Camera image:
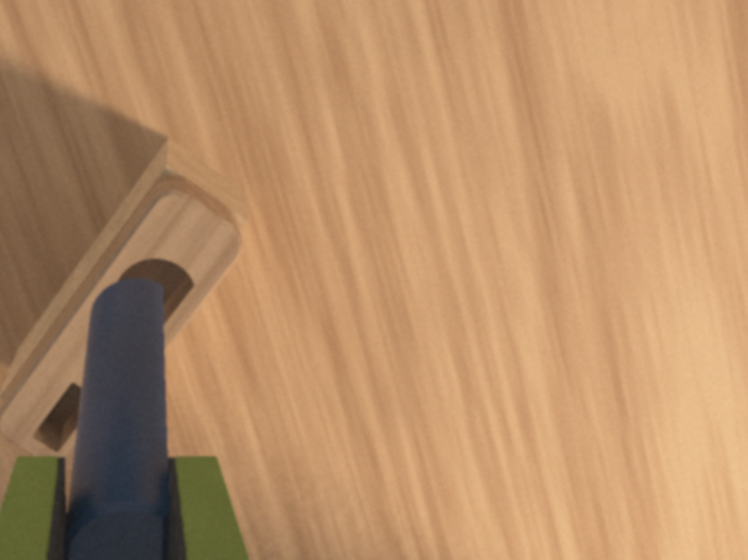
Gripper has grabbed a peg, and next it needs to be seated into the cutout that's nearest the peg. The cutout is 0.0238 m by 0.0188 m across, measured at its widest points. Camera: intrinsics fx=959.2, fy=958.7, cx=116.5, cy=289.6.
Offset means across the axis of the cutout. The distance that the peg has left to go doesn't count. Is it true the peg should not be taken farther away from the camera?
No

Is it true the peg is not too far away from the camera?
Yes

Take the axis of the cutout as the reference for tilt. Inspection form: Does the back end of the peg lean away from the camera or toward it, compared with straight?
The back end leans 7° away from the camera.

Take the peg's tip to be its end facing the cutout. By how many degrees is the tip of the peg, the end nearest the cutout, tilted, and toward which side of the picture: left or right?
2° to the left

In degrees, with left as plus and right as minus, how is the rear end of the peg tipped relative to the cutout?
-2°

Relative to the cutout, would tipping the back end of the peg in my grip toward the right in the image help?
No

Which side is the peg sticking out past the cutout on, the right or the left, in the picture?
left

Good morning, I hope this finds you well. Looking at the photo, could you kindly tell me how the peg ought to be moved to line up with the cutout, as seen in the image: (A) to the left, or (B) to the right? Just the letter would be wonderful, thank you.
B

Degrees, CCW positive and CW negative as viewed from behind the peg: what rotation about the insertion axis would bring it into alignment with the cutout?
-34°
